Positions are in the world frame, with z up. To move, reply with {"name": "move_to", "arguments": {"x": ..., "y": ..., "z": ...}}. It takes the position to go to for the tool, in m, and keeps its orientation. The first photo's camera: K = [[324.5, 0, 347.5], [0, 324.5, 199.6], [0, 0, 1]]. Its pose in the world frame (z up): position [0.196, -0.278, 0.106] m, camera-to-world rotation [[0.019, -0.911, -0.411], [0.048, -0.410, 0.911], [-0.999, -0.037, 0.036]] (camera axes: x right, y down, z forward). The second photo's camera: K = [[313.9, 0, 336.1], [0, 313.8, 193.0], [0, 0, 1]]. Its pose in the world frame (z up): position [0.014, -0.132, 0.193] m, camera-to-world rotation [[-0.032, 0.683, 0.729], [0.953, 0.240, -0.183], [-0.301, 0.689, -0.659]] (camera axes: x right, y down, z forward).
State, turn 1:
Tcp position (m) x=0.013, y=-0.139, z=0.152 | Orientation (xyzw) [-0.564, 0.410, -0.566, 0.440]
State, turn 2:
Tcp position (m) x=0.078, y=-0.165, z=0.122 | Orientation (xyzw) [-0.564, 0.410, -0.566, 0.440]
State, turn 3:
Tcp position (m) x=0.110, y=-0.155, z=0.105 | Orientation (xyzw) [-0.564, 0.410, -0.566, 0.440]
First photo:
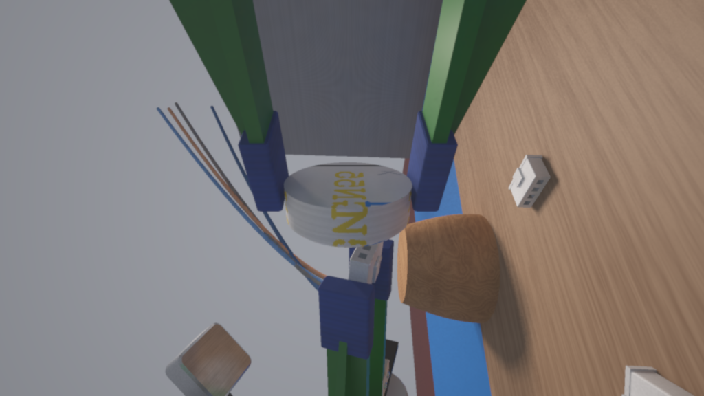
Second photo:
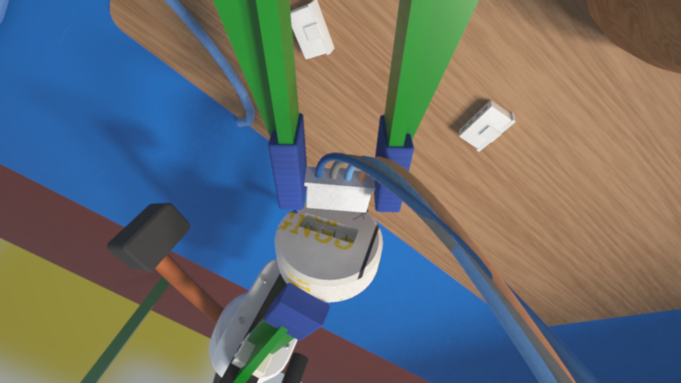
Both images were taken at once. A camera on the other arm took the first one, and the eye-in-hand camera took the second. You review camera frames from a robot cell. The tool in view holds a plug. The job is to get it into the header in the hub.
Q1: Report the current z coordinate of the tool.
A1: 0.105 m
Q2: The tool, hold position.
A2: {"name": "move_to", "arguments": {"x": 0.110, "y": -0.155, "z": 0.105}}
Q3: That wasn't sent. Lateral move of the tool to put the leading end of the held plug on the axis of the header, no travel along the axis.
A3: {"name": "move_to", "arguments": {"x": 0.110, "y": -0.157, "z": 0.110}}
